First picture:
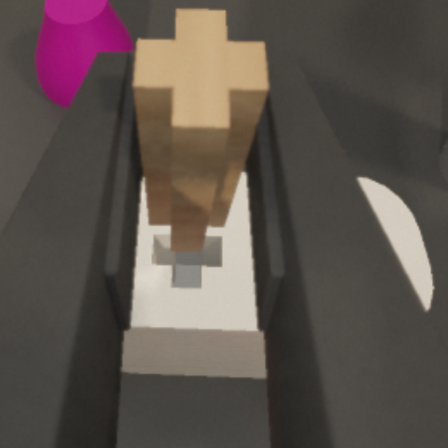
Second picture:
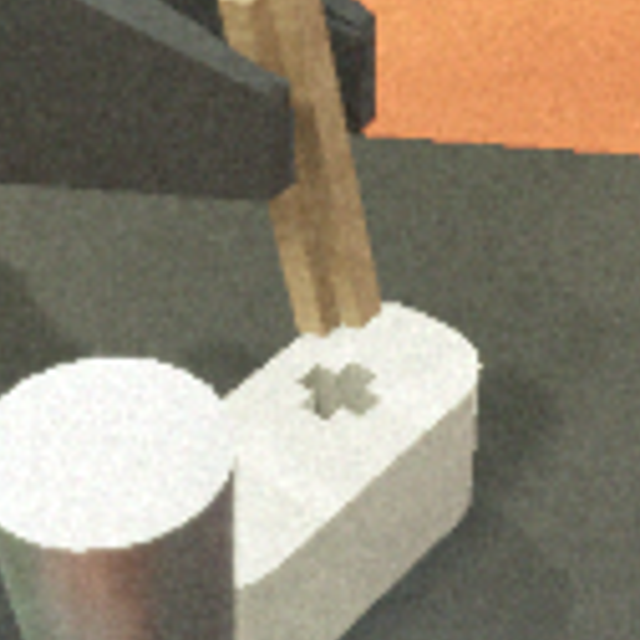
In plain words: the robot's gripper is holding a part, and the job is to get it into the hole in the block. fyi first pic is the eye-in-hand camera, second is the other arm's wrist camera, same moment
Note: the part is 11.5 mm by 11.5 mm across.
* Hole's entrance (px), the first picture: (187, 250)
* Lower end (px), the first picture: (186, 210)
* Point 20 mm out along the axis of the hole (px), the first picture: (187, 191)
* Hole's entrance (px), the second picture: (338, 390)
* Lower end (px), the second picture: (338, 311)
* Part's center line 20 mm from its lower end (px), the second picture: (309, 179)
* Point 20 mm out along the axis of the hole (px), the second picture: (336, 275)
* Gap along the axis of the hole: 14.1 mm
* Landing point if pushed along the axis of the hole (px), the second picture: (339, 390)
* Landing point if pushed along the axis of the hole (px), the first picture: (187, 249)

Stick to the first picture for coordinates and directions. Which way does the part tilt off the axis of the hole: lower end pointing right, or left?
Left

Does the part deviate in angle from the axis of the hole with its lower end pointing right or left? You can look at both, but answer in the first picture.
Left

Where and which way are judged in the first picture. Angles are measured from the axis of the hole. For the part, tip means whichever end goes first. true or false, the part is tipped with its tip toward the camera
false

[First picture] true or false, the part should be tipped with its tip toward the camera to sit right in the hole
true

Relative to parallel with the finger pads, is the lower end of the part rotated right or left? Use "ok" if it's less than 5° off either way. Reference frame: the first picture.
ok
